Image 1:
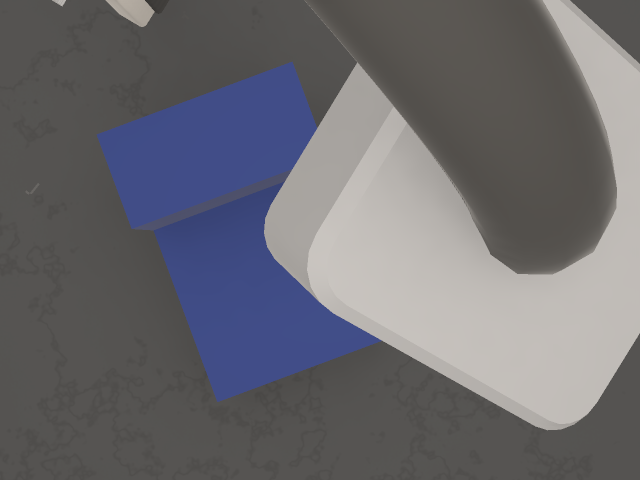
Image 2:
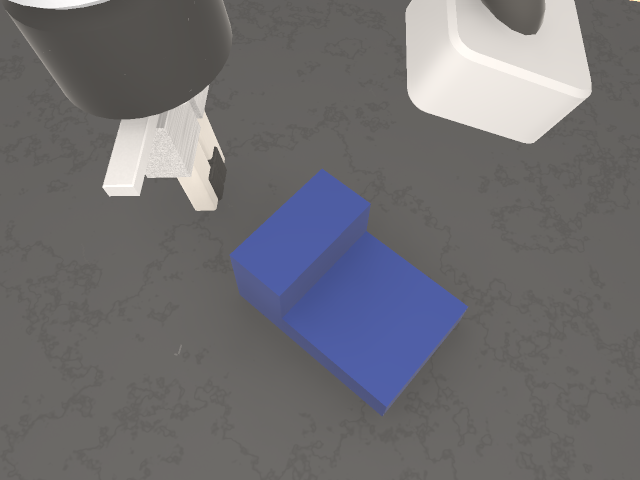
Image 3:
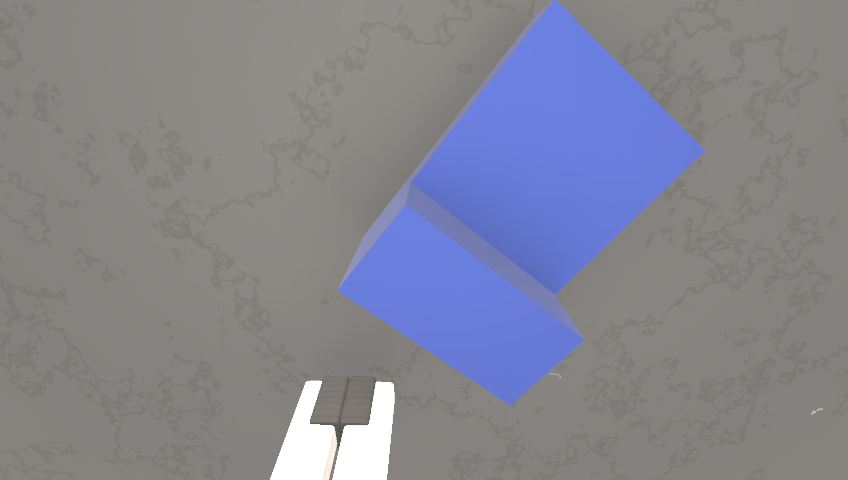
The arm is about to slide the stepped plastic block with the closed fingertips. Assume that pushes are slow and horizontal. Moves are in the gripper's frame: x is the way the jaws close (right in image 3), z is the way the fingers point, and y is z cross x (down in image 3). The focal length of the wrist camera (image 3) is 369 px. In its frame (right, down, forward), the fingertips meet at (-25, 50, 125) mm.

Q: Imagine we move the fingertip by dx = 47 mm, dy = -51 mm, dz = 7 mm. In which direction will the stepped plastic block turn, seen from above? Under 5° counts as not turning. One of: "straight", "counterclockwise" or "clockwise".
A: counterclockwise
